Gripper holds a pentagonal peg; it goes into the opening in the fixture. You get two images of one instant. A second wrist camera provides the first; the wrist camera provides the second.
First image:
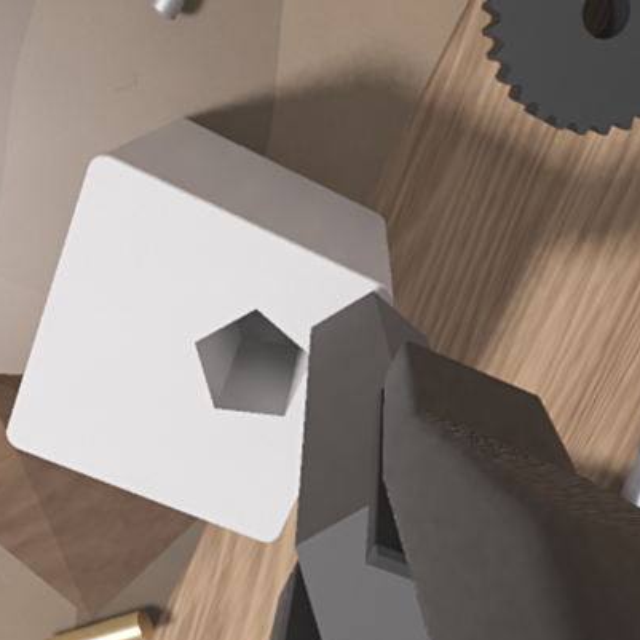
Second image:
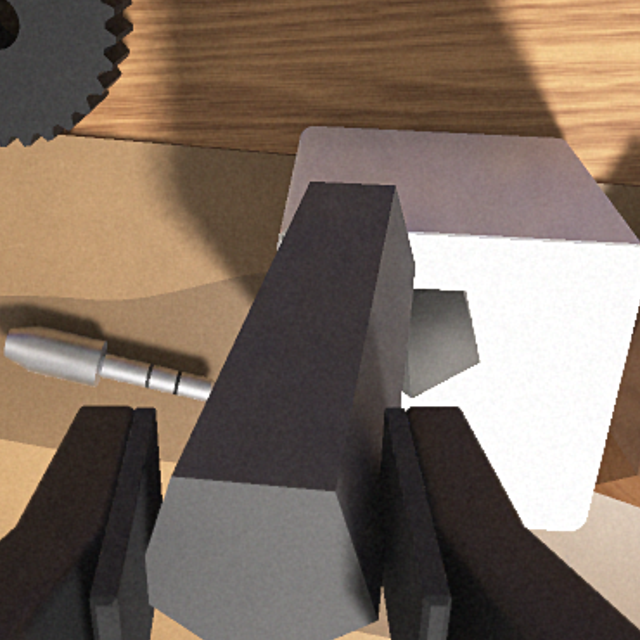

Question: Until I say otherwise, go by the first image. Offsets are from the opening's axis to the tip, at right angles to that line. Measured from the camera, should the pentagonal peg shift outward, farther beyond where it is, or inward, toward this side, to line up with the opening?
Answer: Outward
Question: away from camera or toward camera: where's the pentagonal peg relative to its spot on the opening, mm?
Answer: toward camera, 8.4 mm
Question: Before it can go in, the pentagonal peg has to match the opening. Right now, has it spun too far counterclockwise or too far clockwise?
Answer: counterclockwise
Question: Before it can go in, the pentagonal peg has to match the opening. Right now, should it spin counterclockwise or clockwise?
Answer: clockwise
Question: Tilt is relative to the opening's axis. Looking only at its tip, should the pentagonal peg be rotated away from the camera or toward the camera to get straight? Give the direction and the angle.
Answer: Toward the camera, 5°
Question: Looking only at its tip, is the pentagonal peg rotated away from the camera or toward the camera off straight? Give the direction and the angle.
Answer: Away from the camera, 5°
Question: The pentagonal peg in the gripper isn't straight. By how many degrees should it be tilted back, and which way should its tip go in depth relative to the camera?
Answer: 5°, tip toward the camera
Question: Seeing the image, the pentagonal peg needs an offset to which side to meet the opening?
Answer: The left
